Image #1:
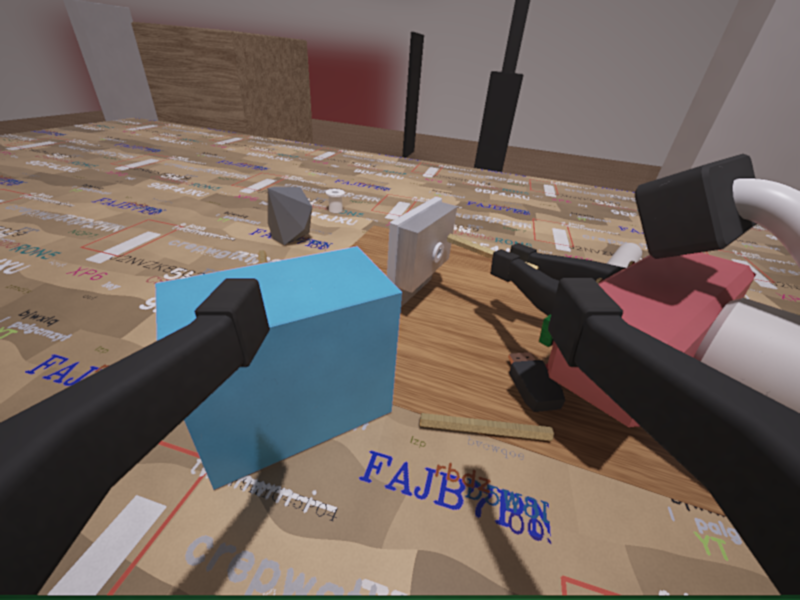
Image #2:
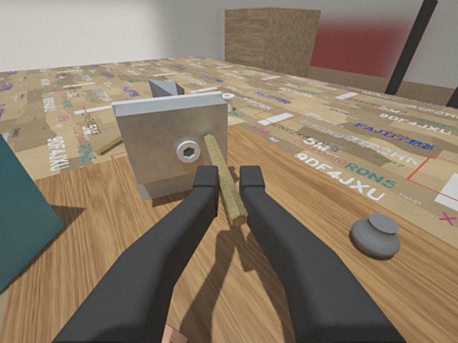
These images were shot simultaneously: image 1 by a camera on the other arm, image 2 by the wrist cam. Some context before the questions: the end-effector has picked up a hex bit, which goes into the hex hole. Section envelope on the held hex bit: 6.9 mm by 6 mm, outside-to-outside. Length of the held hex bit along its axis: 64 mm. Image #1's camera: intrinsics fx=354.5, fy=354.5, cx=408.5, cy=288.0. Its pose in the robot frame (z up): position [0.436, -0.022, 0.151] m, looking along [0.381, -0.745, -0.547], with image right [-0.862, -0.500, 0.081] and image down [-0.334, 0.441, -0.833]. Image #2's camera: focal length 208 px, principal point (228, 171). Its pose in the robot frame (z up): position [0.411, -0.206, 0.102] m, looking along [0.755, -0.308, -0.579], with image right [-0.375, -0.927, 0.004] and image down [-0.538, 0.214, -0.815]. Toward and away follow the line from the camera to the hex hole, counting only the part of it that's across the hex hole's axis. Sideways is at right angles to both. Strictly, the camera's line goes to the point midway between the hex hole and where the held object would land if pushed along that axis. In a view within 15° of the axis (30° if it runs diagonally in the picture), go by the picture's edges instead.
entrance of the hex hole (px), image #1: (439, 253)
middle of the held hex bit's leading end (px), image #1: (449, 237)
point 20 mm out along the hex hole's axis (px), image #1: (466, 261)
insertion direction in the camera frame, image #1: [-0.86, -0.33, 0.38]
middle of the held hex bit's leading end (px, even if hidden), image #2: (208, 138)
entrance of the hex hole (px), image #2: (189, 152)
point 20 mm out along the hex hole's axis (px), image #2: (198, 170)
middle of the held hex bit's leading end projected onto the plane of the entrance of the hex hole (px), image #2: (208, 138)
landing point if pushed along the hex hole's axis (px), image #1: (448, 237)
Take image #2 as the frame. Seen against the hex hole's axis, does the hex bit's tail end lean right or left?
left
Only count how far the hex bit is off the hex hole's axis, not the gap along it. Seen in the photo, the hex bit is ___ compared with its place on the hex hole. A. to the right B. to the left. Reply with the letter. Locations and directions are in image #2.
A
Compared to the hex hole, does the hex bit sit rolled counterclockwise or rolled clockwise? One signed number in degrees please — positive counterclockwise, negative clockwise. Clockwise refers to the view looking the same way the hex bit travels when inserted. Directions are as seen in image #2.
1
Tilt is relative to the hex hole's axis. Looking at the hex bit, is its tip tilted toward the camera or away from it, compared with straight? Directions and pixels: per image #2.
away
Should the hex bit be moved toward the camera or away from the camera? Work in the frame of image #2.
away from the camera
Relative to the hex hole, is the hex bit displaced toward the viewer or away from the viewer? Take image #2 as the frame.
Toward the viewer
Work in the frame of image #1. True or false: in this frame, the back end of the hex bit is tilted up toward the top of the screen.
False
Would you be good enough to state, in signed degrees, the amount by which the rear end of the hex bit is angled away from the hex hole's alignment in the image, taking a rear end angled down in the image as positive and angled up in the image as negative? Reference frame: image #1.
+4°
